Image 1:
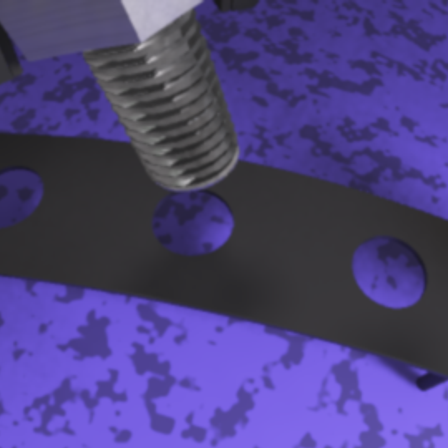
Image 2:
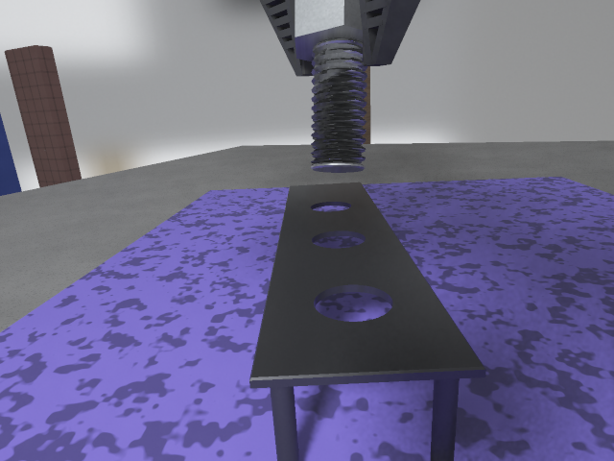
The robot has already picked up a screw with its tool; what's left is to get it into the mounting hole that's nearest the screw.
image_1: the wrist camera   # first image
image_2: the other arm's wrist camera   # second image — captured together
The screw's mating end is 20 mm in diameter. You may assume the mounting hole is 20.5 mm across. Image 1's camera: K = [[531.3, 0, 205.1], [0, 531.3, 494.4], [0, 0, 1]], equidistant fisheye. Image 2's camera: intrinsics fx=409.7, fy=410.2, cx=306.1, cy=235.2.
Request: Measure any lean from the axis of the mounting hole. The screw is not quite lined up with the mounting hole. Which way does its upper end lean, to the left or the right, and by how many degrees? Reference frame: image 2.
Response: To the right, 2.8°

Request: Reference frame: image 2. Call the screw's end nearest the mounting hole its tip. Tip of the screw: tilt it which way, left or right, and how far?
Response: 2.8° to the right

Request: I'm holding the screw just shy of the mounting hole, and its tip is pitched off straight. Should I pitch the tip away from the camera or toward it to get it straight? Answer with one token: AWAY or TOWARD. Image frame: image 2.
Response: AWAY

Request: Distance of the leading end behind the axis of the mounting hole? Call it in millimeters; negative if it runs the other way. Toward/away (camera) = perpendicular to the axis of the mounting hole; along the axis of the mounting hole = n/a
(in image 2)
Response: -0.8
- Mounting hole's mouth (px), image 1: [192, 220]
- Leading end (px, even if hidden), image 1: [194, 159]
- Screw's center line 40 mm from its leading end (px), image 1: [125, 6]
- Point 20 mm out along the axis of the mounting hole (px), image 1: [190, 177]
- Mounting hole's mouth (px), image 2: [338, 238]
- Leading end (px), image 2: [337, 169]
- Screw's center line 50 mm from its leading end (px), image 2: [340, 27]
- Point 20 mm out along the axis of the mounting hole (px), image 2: [336, 187]
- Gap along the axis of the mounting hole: 26.3 mm
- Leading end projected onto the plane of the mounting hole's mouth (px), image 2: [340, 239]
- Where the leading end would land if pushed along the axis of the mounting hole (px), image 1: [196, 218]

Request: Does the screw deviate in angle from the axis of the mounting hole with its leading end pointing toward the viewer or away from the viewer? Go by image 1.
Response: Toward

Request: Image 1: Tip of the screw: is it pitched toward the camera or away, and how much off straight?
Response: Toward, 8.1°
